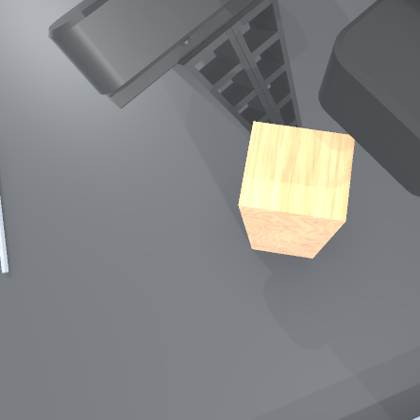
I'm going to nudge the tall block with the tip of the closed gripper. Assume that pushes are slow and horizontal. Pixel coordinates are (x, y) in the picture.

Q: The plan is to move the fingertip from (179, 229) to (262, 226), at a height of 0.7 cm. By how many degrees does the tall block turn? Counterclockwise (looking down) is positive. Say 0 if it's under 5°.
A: 0
